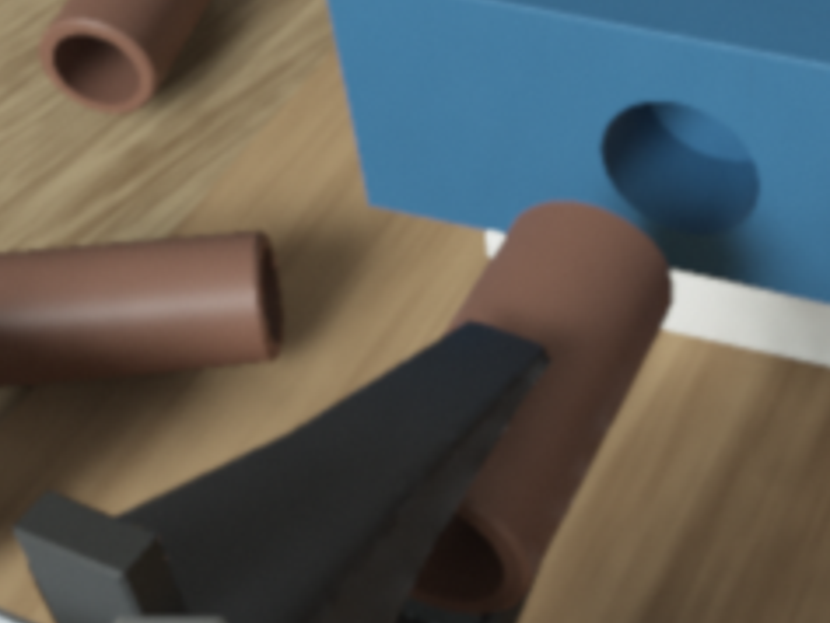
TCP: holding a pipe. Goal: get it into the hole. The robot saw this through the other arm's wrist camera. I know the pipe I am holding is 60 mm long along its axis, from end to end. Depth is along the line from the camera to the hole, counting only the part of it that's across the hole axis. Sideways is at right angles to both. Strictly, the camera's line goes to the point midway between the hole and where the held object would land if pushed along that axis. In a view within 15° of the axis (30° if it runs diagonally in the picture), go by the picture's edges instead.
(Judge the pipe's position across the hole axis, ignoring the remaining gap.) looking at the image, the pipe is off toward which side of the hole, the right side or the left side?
the left side
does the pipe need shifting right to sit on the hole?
yes
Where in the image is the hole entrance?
[679, 169]
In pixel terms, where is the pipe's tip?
[590, 271]
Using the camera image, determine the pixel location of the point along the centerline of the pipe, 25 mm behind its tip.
[530, 376]
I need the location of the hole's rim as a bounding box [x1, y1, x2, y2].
[601, 101, 759, 233]
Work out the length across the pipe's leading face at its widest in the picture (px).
180
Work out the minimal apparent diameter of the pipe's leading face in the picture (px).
119
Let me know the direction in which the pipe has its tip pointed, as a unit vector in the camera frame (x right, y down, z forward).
[0.27, -0.67, 0.69]
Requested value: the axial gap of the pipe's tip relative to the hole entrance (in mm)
31.1
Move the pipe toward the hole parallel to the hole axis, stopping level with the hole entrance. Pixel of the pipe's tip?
[655, 156]
